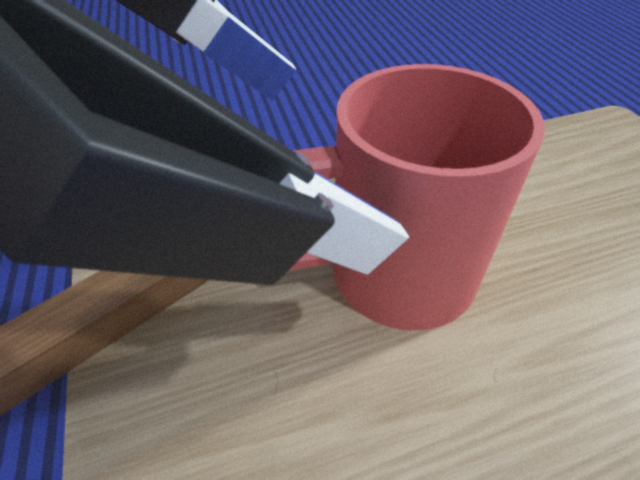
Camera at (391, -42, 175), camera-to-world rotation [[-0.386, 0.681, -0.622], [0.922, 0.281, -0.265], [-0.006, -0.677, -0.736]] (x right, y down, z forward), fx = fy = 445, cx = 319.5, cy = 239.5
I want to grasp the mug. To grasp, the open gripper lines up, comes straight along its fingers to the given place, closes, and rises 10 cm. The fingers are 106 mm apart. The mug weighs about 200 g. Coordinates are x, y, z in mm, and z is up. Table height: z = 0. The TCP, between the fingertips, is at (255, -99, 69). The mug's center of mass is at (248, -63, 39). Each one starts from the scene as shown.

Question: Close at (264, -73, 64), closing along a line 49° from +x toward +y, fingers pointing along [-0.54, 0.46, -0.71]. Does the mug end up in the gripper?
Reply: Yes

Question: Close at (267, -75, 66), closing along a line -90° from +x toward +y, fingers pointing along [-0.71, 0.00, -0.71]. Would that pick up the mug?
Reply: Yes

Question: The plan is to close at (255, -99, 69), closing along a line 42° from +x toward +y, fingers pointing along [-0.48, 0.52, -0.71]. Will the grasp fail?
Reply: No.
